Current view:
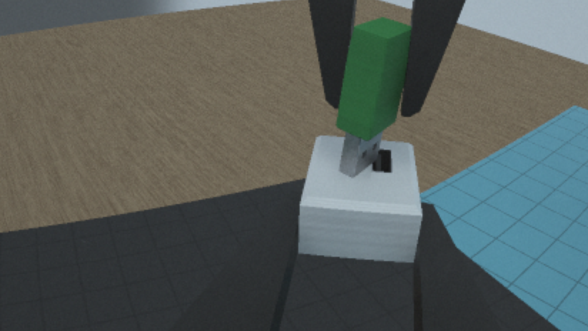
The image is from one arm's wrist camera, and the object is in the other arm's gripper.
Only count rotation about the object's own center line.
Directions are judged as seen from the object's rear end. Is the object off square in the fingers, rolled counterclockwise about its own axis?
No
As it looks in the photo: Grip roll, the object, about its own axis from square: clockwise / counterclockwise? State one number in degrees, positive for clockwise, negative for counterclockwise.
+26
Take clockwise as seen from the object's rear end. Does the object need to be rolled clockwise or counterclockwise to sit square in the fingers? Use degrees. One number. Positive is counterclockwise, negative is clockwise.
+26
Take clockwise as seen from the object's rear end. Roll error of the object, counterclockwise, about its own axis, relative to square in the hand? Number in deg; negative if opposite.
-26
